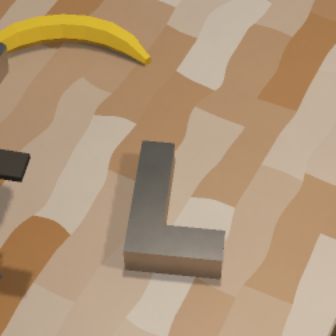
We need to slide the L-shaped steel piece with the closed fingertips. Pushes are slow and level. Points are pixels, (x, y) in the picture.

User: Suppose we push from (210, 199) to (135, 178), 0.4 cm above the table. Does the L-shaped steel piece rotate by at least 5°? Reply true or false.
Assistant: true
